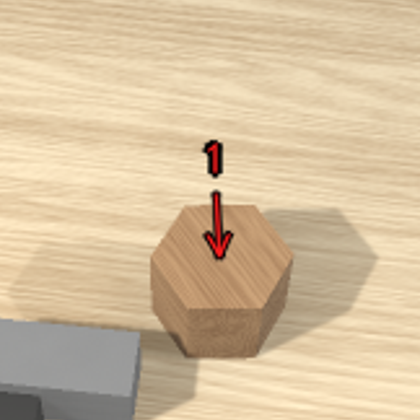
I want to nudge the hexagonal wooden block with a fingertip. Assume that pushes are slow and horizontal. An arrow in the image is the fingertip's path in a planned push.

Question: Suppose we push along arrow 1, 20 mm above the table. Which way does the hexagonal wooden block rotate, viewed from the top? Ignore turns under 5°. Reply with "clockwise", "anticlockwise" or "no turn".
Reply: no turn
